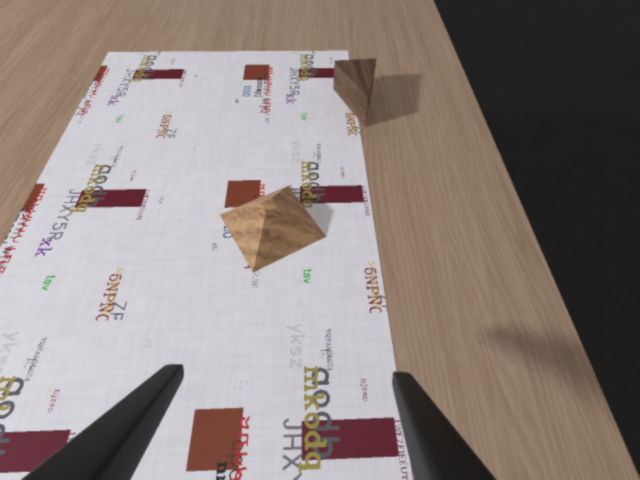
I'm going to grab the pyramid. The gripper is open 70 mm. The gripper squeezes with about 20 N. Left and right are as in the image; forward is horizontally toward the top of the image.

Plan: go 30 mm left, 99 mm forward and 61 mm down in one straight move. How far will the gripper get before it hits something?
All the way
